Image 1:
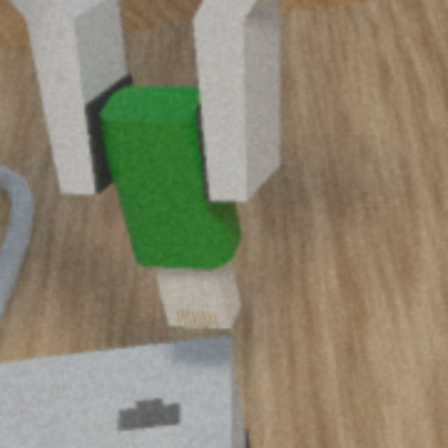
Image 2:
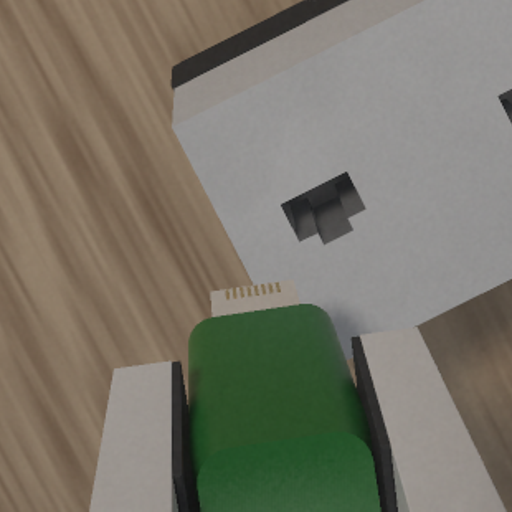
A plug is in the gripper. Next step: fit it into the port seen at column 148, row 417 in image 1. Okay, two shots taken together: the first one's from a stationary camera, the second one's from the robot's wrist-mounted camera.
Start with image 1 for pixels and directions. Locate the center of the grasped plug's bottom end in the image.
x=205, y=316

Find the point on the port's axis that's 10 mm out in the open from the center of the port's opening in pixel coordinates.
x=139, y=373

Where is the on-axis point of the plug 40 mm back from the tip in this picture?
x=159, y=126

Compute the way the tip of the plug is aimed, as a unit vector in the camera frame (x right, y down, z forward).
[0.16, 0.78, 0.60]

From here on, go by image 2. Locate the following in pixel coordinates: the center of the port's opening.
x=323, y=206

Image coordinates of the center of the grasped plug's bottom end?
x=255, y=308

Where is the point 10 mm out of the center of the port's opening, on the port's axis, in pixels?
x=332, y=232

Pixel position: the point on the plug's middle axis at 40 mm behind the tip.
x=284, y=473

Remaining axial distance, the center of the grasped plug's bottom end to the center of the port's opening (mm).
20.6 mm

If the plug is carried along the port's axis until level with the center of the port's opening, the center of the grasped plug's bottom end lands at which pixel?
x=246, y=245

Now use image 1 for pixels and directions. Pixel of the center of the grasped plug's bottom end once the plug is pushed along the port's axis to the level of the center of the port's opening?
x=221, y=408

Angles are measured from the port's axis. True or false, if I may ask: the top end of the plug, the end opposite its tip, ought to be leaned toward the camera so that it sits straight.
False

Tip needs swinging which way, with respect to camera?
Toward the camera.

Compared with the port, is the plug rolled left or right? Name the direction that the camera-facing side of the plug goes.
Left

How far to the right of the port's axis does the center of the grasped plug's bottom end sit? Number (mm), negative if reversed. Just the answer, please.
13.6

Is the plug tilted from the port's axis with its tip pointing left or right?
Right
